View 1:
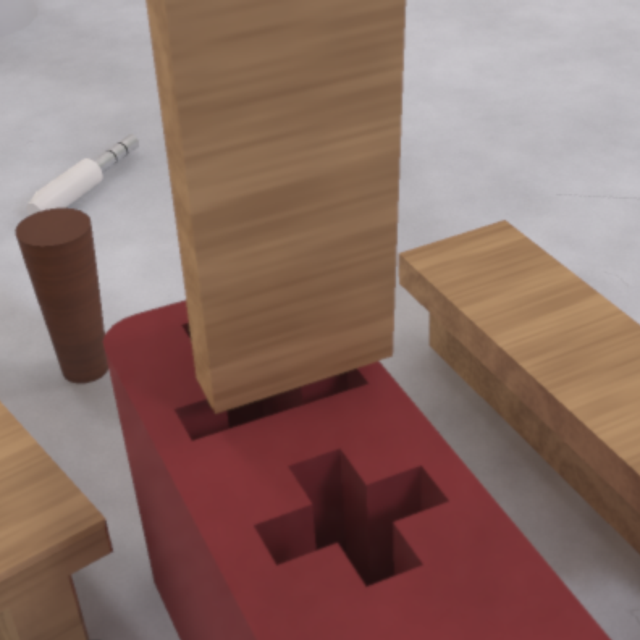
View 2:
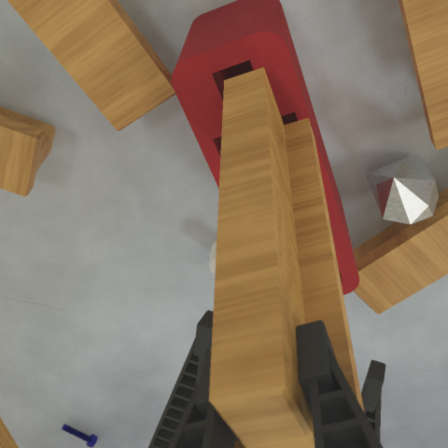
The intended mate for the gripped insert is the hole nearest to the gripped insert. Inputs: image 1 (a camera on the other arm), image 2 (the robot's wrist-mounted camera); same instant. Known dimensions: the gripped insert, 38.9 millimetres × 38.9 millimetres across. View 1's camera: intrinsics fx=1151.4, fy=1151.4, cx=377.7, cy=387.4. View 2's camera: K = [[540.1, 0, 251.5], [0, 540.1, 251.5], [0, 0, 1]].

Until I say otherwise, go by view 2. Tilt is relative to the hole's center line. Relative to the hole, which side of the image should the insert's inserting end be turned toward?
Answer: Right
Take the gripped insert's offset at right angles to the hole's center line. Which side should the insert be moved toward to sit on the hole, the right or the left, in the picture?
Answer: left
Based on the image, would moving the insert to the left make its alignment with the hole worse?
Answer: No
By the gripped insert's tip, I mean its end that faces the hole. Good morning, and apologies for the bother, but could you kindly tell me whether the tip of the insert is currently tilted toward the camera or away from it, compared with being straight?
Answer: Toward
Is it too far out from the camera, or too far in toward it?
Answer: Too far in toward the camera, 1 mm.
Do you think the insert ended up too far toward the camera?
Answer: Yes
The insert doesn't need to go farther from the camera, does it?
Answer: Yes, it does.
